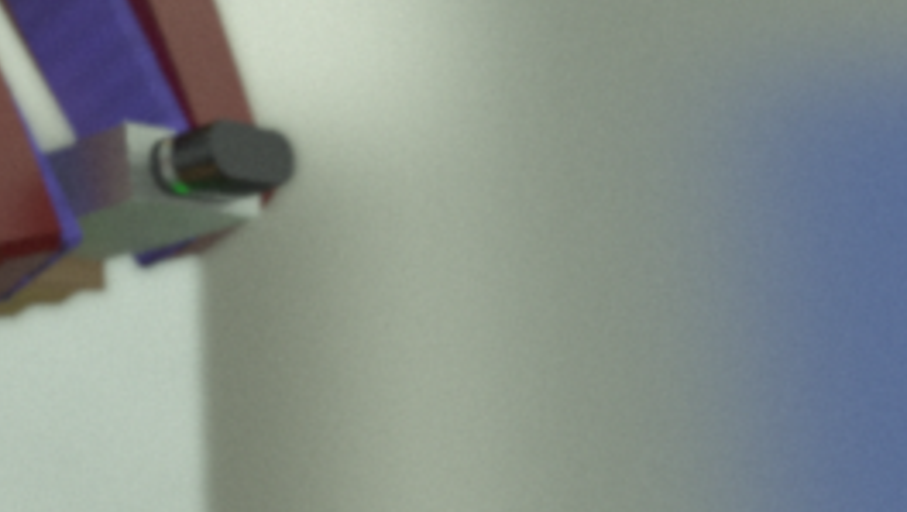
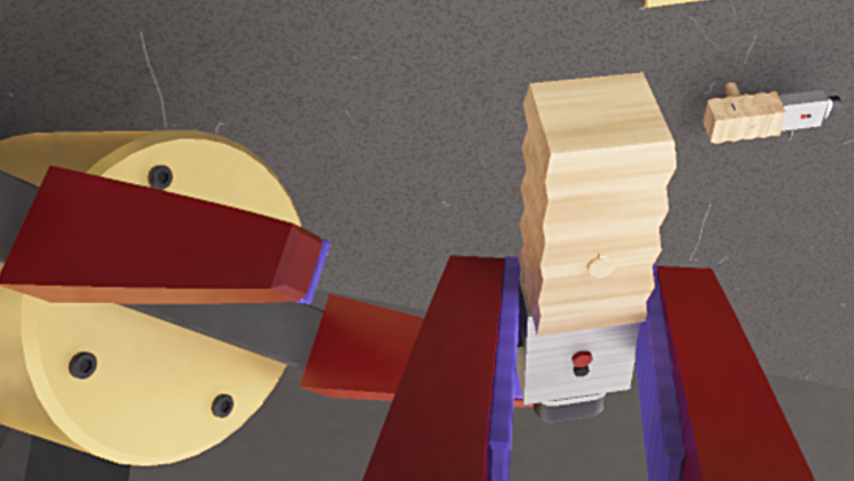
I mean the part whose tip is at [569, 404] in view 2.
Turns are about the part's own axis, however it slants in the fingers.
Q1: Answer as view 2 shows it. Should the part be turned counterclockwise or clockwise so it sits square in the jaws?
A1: Clockwise
